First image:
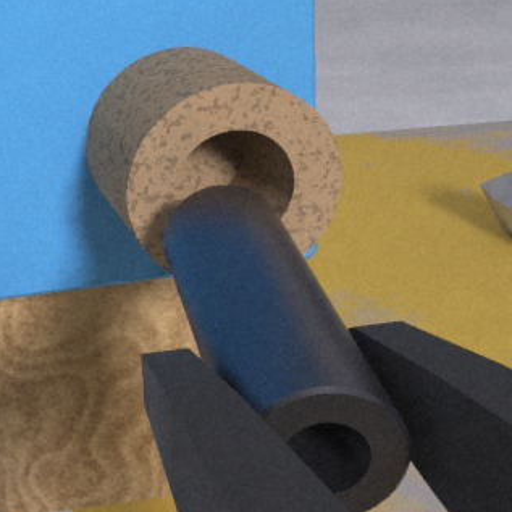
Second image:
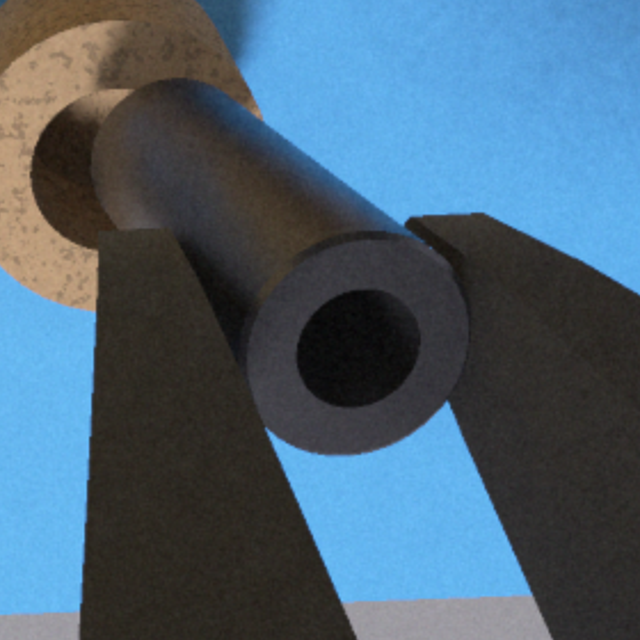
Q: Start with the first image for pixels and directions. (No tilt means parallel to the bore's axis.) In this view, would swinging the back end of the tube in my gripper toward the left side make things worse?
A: Yes
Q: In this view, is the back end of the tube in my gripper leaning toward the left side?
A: Yes
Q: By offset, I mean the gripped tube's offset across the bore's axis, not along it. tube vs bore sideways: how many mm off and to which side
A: 4.2 mm, left
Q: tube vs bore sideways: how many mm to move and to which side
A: 4.2 mm, right
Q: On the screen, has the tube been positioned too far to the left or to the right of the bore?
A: It has been positioned too far to the left.
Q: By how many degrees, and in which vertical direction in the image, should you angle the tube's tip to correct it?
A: 5° down
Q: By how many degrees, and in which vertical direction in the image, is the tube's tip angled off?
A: 5° up
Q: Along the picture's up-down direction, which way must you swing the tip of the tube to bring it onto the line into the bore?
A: Downward
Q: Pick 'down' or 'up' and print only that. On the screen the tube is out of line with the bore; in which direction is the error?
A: down
